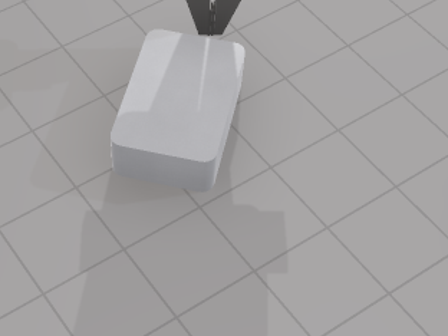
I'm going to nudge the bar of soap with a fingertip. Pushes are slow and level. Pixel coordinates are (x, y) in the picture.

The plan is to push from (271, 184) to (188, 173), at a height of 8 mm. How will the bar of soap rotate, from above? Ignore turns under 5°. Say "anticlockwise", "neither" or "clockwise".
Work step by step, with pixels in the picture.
In the picture, it goes mostly left.
The center of mass is at (179, 108). Projected to the push's height, it's at (179, 114).
The push's line passes below the center of mass.
Pushing left, below the center of mass, turns it clockwise.
Answer: clockwise
